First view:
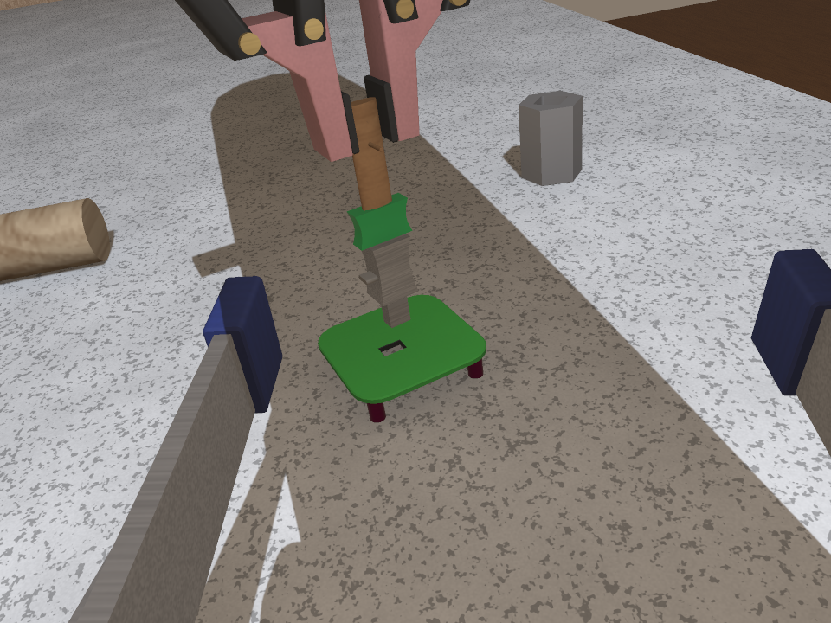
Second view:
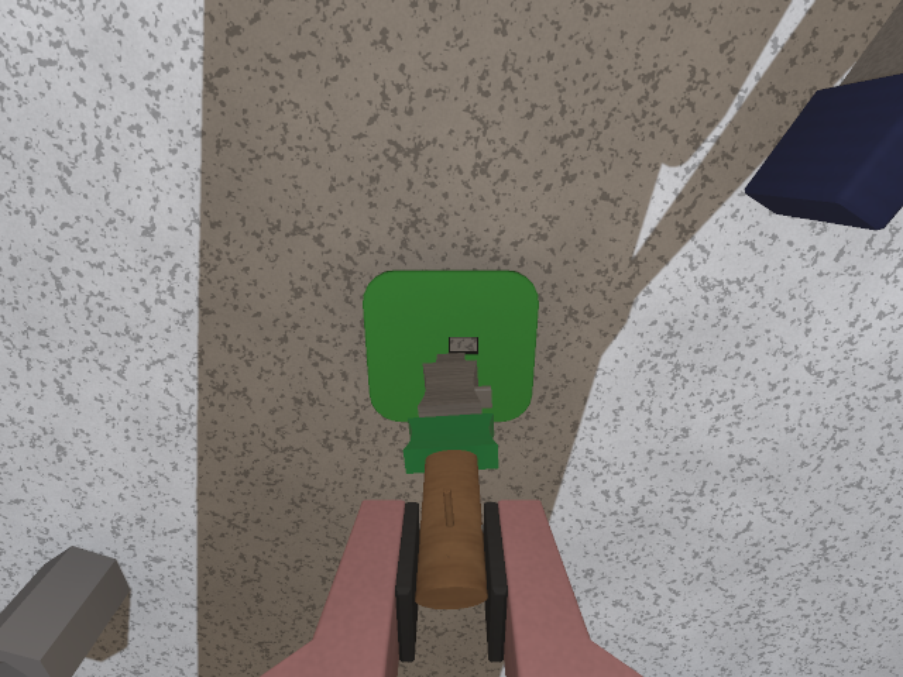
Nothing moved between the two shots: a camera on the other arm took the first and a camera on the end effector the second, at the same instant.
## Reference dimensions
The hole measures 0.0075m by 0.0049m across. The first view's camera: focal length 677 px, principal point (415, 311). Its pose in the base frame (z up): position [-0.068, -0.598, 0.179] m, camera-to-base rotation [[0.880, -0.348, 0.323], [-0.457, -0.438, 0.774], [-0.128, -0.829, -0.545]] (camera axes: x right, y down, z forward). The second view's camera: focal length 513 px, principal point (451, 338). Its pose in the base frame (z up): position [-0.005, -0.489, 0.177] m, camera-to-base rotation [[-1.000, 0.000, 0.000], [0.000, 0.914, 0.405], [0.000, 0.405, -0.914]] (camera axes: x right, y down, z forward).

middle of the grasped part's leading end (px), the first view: (397, 321)
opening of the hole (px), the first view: (392, 347)
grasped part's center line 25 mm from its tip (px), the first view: (385, 252)
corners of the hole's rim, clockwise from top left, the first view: (378, 348), (399, 340), (406, 347), (385, 355)
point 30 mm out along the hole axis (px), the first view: (377, 267)
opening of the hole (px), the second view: (463, 346)
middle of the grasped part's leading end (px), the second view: (451, 361)
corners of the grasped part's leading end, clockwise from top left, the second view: (436, 353), (464, 352), (465, 368), (438, 369)
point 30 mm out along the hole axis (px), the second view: (466, 403)
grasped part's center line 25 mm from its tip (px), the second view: (451, 413)
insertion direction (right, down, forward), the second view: [0.00, -0.40, 0.91]
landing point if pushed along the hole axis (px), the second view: (451, 346)
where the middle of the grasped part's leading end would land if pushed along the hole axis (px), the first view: (401, 344)
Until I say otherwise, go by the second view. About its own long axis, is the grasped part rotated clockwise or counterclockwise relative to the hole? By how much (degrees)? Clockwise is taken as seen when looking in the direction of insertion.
4° counterclockwise
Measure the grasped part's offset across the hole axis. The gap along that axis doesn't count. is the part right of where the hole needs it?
no
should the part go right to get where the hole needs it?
yes
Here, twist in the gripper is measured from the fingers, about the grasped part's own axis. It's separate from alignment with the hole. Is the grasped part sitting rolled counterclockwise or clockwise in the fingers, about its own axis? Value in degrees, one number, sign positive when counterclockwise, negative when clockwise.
+4
